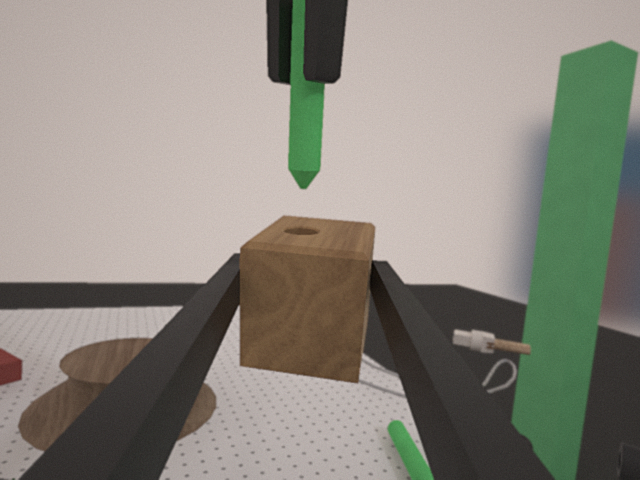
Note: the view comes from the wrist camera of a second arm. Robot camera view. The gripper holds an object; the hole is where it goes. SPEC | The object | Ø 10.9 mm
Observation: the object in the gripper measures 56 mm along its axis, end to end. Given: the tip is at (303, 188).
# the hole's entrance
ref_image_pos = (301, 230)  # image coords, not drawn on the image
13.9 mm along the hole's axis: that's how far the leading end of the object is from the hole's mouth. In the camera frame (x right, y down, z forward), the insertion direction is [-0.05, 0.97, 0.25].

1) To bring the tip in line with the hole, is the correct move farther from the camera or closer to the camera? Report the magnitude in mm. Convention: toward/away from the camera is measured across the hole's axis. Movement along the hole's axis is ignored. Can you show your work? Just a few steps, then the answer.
Tip at (303, 188), hole at (301, 230)
Gap along the axis ≈ 13.9 mm
Pushed straight in, it lands at (301, 229)
Its miss has a component of 1.2 px farther from the camera
Scale that way ≈ 0.68 px/mm
Offset = 1.2 / 0.68 = 1.8 mm
So: closer, 1.8 mm
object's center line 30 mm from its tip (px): (307, 94)
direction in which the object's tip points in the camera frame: [-0.05, 0.97, 0.25]
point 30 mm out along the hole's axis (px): (305, 139)
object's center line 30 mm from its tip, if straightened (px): (307, 94)
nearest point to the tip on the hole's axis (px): (303, 189)
